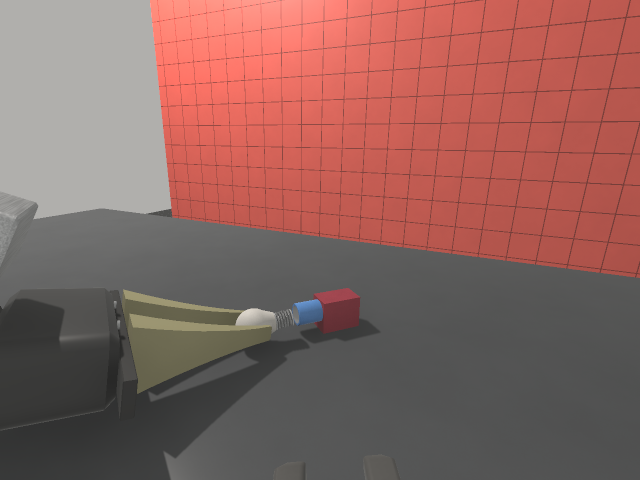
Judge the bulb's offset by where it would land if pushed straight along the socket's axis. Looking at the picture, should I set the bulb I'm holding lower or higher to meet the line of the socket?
higher
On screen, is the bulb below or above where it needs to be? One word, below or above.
below
